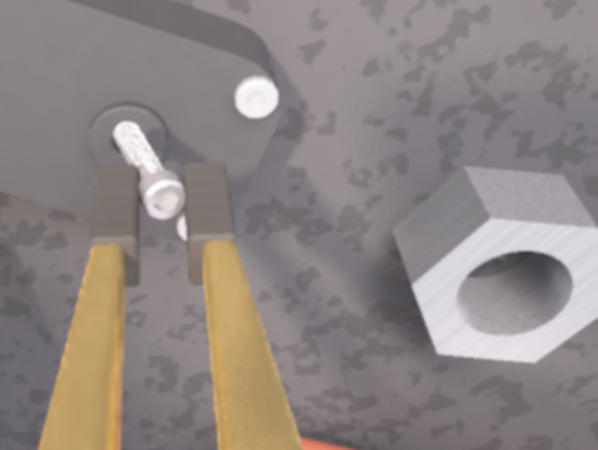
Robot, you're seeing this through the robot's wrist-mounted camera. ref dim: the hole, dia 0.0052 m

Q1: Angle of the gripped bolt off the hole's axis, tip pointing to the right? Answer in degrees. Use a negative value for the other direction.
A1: -18
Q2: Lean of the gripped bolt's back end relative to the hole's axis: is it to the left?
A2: No
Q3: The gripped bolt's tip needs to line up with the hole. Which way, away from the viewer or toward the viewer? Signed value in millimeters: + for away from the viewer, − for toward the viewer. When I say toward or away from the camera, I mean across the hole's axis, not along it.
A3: +7.0
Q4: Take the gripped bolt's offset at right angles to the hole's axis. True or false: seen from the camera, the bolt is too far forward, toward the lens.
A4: True
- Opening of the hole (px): (127, 143)
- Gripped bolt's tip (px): (126, 132)
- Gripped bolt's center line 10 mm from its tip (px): (145, 165)
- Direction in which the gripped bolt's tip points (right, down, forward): [-0.27, -0.53, 0.81]
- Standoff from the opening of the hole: 8.7 mm
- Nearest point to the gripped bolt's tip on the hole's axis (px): (125, 171)
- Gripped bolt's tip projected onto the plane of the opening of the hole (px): (128, 105)
